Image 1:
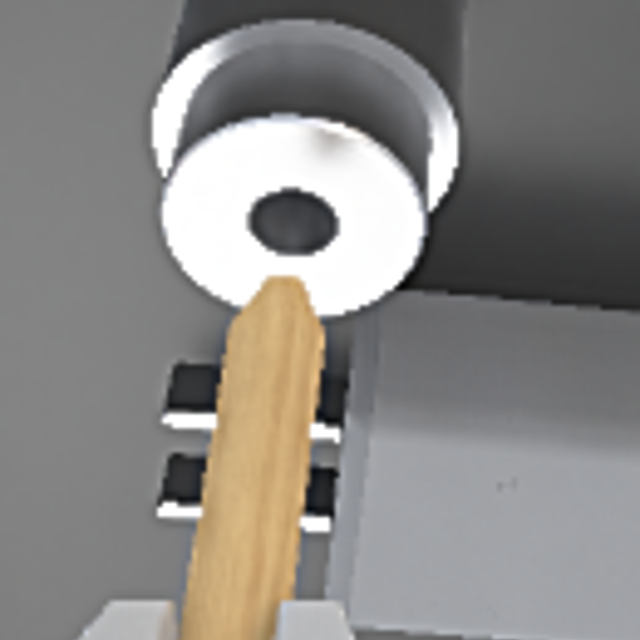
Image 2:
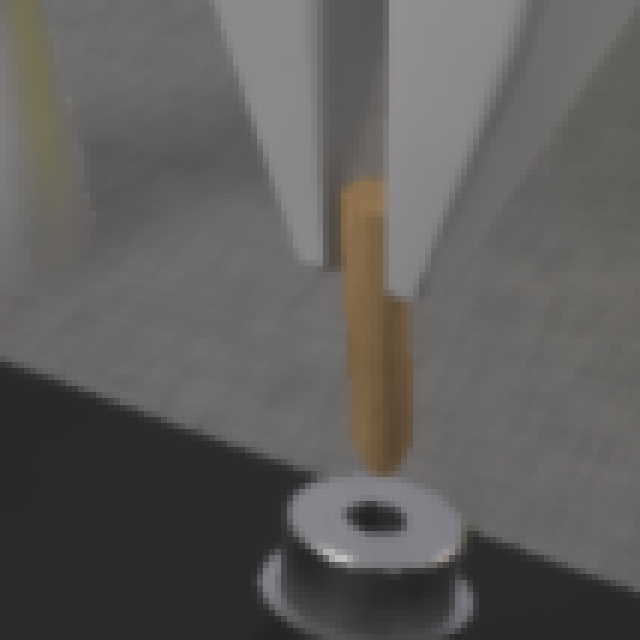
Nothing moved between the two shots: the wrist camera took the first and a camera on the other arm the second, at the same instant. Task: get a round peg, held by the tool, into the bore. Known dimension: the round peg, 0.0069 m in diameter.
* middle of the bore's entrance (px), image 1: x=293, y=223
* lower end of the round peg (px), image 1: x=284, y=285
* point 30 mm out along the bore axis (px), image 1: x=240, y=552
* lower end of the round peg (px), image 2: x=383, y=467
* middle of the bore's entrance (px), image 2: x=376, y=518
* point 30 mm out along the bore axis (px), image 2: x=408, y=275
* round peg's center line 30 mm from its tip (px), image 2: x=374, y=242
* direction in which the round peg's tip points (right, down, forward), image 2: [0.07, 0.81, 0.58]
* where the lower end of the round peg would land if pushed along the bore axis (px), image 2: x=376, y=518
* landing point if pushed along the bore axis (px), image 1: x=294, y=223

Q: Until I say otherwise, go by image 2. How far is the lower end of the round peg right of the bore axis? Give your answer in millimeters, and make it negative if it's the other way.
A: 0

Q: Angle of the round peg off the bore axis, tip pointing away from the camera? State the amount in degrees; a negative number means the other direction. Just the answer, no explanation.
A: +11

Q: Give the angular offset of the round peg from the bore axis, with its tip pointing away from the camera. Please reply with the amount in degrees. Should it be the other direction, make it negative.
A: +11
